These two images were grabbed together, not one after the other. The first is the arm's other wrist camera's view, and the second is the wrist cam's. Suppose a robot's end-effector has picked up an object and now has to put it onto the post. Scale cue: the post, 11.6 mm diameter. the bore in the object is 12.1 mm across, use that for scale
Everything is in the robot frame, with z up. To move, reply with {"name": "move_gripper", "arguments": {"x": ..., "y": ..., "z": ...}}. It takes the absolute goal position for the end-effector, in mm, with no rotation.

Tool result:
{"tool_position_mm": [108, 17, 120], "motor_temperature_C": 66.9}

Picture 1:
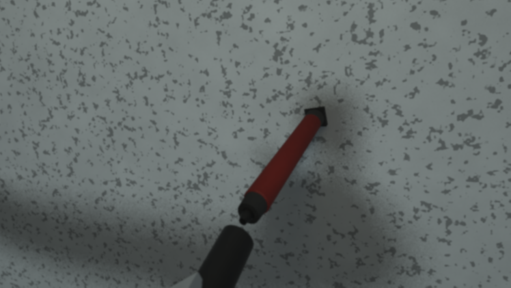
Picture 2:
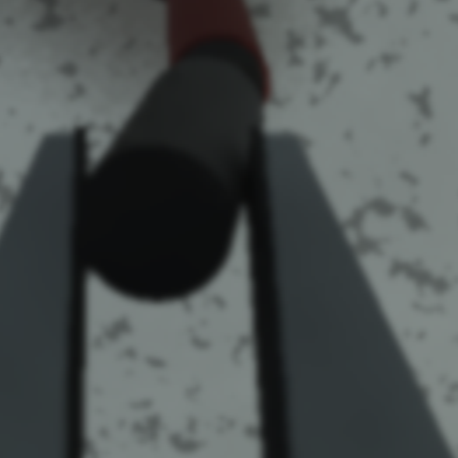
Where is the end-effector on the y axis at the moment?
17
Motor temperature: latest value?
66.9 C
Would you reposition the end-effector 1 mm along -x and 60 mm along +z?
{"name": "move_gripper", "arguments": {"x": 107, "y": 17, "z": 180}}
